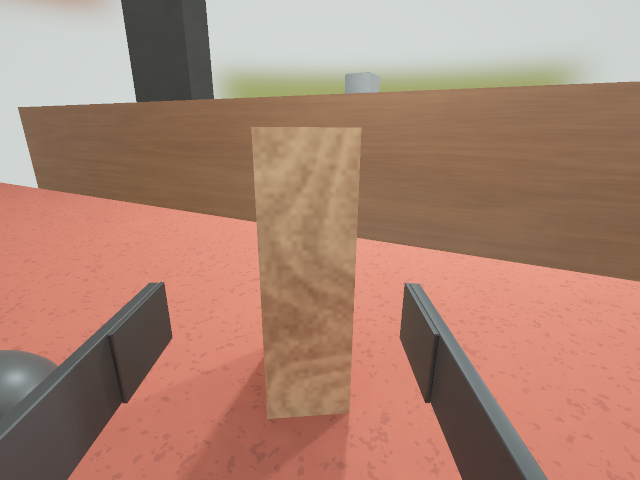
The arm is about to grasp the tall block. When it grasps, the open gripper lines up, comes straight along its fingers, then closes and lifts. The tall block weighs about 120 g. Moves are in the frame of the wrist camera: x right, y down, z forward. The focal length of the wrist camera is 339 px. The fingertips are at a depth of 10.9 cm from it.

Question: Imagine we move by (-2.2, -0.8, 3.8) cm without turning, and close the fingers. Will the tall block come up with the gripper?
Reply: No.

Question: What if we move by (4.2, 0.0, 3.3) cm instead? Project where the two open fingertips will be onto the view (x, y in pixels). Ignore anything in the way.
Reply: (303, 294) and (482, 294)

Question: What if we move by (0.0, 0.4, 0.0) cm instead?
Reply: (169, 322) and (401, 323)
